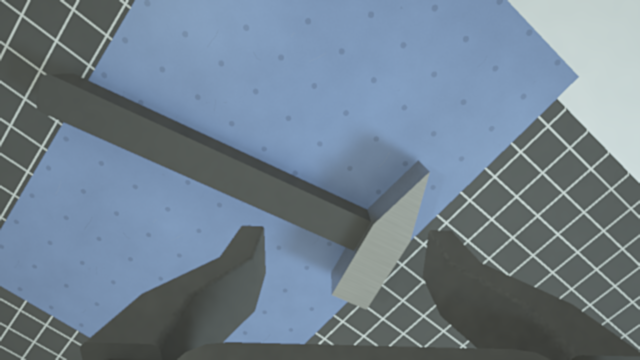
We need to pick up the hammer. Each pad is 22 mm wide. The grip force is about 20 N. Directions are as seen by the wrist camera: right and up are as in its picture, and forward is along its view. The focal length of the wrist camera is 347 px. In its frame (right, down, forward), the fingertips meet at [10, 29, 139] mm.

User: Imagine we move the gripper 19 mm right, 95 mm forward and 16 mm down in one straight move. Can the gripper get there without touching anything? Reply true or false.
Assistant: true

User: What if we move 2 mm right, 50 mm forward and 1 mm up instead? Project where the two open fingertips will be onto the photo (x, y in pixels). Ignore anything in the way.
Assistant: [282, 230] and [400, 232]

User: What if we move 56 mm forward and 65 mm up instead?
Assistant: [280, 114] and [395, 117]

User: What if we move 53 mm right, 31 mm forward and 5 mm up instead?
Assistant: [383, 229] and [514, 232]

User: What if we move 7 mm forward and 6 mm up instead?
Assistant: [267, 233] and [420, 237]
